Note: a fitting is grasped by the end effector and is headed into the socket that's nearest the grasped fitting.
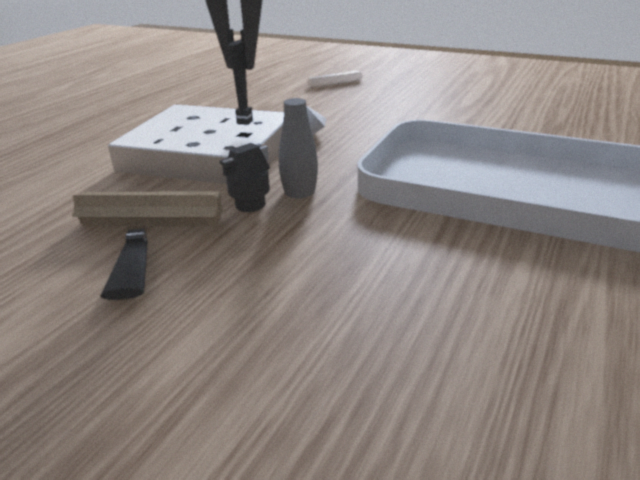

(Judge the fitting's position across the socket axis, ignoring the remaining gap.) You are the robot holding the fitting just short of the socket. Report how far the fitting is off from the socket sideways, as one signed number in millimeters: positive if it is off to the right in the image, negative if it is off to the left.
+1.5 mm
